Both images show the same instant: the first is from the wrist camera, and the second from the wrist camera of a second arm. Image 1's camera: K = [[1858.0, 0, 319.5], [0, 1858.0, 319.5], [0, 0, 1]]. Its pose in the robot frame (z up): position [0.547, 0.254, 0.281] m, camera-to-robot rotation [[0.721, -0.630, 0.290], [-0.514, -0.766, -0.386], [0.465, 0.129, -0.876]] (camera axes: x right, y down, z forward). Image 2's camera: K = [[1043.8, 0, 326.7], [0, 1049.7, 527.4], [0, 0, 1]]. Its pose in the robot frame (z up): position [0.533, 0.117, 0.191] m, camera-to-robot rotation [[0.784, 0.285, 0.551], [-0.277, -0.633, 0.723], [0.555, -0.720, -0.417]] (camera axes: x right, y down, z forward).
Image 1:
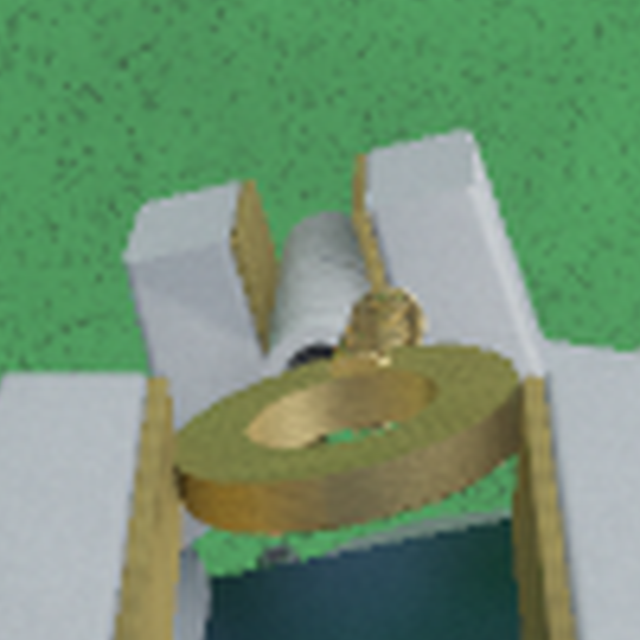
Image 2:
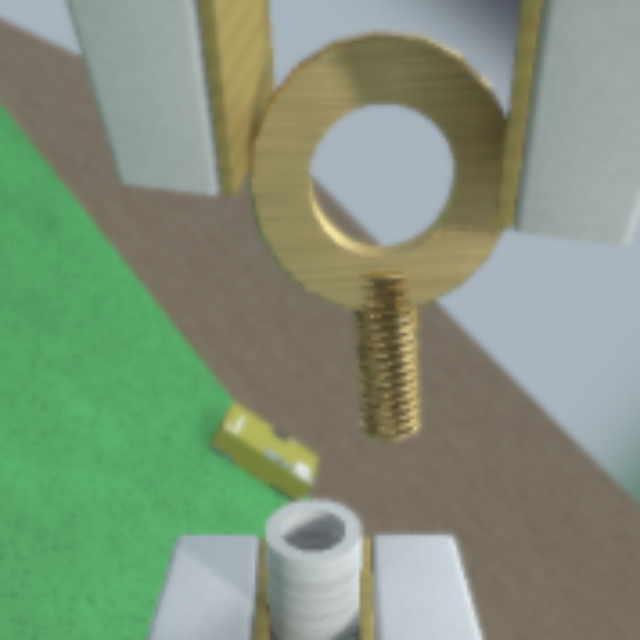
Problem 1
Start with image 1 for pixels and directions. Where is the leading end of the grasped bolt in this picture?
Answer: (388, 321)
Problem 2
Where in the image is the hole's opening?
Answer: (321, 377)
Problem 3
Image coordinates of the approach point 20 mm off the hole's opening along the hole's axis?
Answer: (310, 509)
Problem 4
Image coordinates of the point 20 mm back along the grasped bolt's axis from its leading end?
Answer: (356, 413)
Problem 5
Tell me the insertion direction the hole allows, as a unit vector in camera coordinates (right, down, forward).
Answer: [0.04, -0.45, 0.89]
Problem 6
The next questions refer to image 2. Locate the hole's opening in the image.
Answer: (313, 529)
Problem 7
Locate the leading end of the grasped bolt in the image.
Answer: (389, 428)
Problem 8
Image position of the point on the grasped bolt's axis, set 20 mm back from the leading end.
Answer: (383, 222)
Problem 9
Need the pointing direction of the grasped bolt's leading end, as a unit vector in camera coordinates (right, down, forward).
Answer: [0.06, 0.86, 0.50]
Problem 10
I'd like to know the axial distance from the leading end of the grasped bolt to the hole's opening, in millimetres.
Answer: 7.0 mm
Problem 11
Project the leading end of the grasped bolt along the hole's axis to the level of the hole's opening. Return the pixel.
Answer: (386, 484)
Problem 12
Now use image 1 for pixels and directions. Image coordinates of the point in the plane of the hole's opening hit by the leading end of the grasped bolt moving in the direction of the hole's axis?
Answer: (389, 282)
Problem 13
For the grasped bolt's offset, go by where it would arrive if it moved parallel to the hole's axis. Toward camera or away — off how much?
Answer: 9.0 mm toward the camera.
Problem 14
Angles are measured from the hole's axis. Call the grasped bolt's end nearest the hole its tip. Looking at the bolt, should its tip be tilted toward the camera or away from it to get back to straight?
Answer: toward
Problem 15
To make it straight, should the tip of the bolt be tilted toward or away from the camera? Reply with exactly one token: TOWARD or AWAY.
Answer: TOWARD
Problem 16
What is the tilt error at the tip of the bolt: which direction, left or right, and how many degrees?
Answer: Right, 6°
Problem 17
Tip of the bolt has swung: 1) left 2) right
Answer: 2
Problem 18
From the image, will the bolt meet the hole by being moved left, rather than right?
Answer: Yes
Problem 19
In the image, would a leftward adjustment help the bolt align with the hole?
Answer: Yes
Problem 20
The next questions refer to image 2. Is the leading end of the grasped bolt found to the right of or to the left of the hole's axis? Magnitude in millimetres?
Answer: right, 7.2 mm
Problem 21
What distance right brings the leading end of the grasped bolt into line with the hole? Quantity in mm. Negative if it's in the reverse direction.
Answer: -7.2
